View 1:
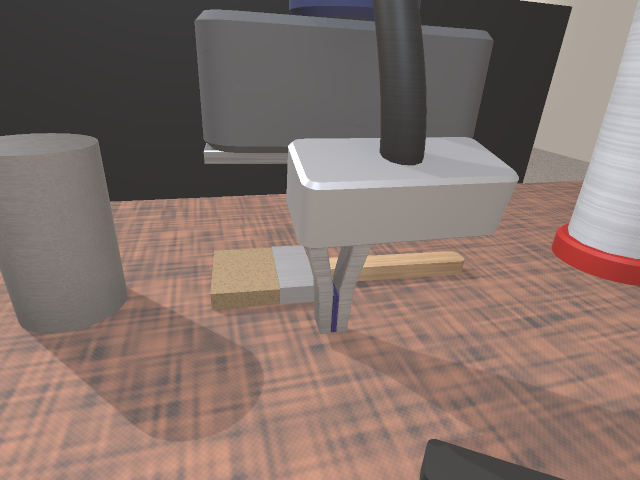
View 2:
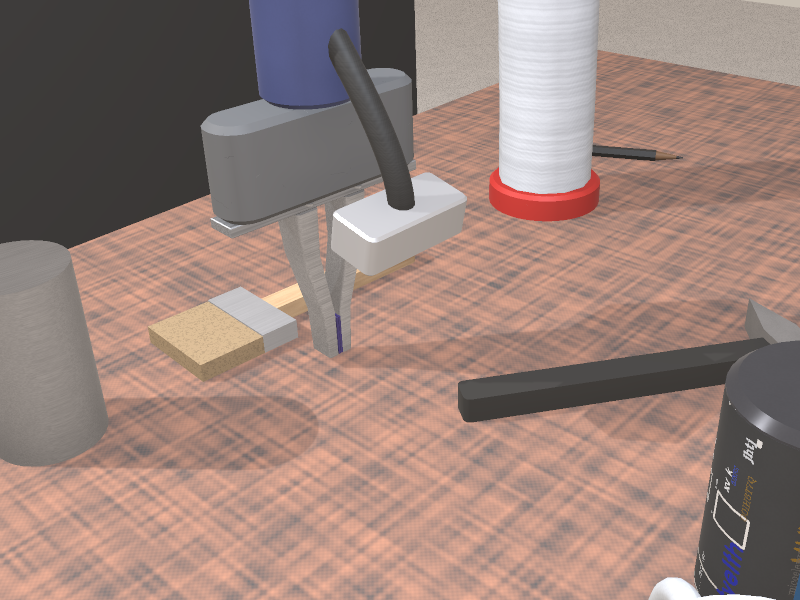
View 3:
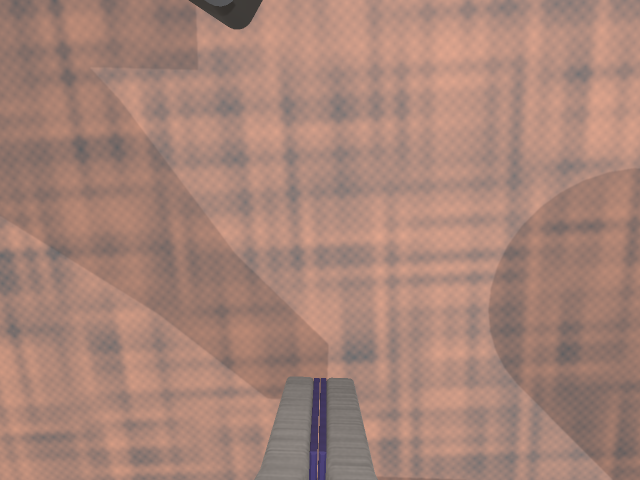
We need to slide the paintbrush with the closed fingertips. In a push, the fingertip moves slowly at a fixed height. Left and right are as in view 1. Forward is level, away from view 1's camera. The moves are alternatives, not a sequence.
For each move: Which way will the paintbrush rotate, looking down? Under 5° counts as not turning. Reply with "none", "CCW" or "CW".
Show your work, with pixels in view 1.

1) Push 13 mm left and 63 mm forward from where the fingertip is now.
Center of mass: (310, 271)
Path: (330, 323) to (310, 271)
The line of the push goes through the center of mass.
That leaves almost no lever to turn it.
Answer: none

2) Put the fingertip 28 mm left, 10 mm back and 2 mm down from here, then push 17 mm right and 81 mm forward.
Center of mass: (310, 271)
Path: (282, 334) to (313, 267)
Looking along the push, its line passes 1 mm right of the center of mass.
That leaves almost no lever to turn it.
Answer: none

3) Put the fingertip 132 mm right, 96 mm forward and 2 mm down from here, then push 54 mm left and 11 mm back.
Center of mass: (310, 271)
Path: (483, 261) to (423, 264)
The line of the push goes through the center of mass.
That leaves almost no lever to turn it.
Answer: none
